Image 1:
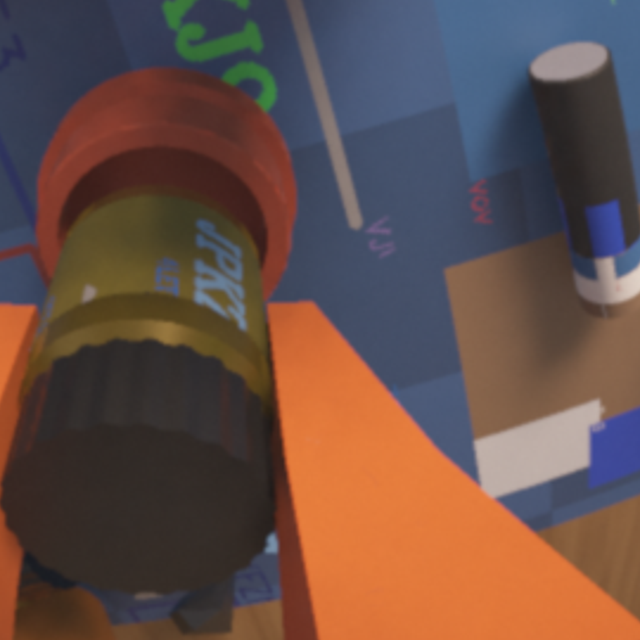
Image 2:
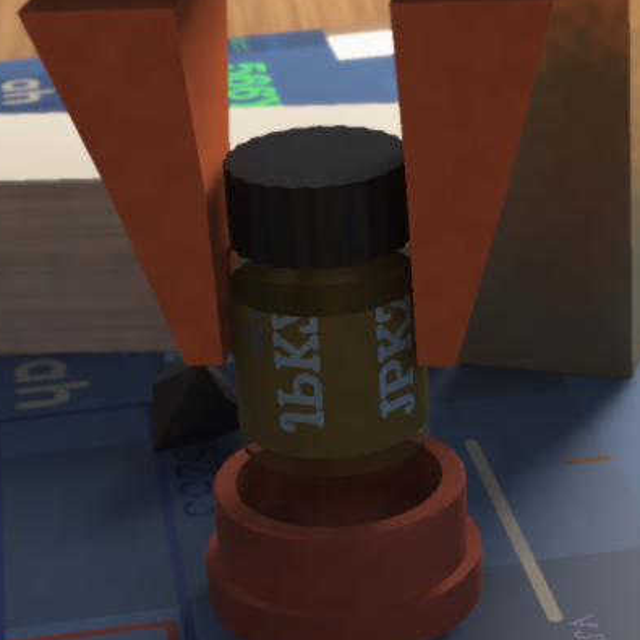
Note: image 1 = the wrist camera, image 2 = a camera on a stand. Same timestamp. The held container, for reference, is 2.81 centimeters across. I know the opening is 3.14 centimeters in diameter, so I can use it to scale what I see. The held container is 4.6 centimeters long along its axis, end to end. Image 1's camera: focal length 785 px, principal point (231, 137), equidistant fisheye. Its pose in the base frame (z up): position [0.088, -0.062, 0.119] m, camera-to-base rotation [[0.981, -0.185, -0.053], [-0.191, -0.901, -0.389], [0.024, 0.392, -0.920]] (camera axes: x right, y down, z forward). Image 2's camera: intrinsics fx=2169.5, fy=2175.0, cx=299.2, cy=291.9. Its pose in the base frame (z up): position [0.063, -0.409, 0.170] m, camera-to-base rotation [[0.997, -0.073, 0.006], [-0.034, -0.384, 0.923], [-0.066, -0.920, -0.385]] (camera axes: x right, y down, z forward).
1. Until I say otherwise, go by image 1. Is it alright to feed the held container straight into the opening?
Yes. It's lined up and straight, so guide it straight in.
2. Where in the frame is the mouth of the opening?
(162, 243)
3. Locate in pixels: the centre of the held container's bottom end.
(160, 266)
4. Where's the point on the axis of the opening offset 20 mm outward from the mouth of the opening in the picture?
(153, 324)
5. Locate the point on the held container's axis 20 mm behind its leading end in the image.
(151, 355)
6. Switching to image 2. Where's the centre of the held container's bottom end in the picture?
(335, 445)
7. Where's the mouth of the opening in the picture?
(338, 476)
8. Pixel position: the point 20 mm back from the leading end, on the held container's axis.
(327, 322)
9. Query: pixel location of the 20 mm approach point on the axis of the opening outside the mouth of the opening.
(330, 355)
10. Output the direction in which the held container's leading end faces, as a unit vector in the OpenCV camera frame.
[0.07, 0.92, 0.39]
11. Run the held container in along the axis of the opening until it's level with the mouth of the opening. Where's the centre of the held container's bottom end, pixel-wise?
(338, 478)
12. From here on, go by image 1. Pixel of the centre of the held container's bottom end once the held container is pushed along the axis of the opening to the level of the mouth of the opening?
(162, 246)
